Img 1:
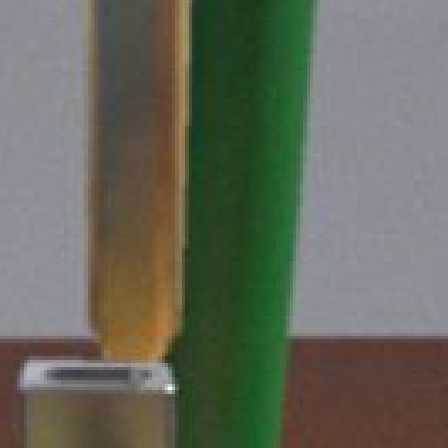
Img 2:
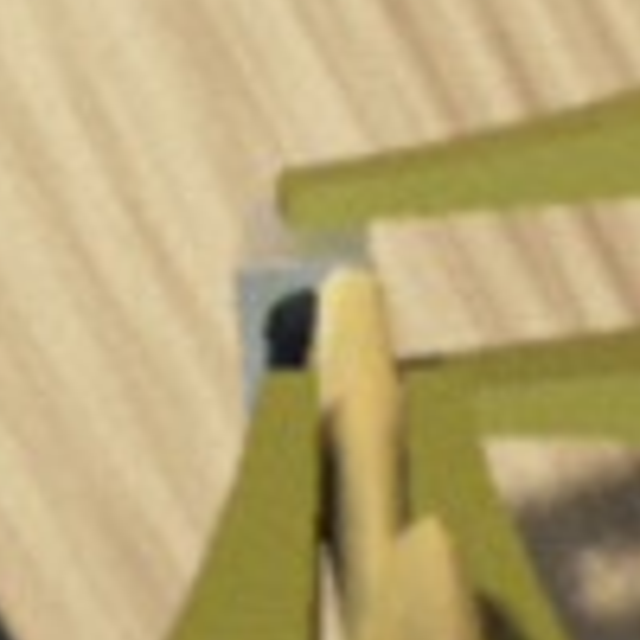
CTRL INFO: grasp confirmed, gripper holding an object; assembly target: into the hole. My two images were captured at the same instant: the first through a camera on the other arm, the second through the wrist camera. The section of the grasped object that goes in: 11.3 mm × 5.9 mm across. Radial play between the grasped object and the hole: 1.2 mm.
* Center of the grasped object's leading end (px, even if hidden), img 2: [346, 317]
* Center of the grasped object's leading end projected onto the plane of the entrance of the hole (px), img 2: [346, 310]
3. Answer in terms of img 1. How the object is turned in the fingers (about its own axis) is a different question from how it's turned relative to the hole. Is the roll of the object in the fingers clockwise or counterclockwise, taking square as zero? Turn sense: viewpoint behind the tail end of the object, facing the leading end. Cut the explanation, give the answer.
Clockwise
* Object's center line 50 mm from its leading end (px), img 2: [362, 479]
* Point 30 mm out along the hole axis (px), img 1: [97, 121]
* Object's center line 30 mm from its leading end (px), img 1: [136, 95]
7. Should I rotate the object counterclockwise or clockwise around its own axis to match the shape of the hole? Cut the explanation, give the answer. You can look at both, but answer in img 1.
Counterclockwise
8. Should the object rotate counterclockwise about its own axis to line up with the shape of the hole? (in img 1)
Yes
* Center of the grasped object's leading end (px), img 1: [133, 358]
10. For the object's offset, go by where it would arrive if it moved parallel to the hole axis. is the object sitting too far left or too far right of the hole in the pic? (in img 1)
too far right
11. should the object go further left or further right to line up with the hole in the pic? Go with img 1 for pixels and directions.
further left
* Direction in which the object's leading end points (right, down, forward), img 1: [-0.01, 0.94, 0.34]
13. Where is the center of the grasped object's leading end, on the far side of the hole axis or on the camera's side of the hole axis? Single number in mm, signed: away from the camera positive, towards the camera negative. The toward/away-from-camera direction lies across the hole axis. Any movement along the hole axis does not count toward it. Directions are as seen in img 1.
-3.8
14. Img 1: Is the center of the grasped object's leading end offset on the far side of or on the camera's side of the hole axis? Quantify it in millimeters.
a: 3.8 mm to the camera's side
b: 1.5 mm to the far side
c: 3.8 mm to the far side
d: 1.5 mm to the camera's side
a
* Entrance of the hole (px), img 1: [96, 373]
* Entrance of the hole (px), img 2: [310, 359]
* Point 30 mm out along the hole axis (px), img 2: [305, 450]
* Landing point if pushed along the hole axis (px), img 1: [132, 381]
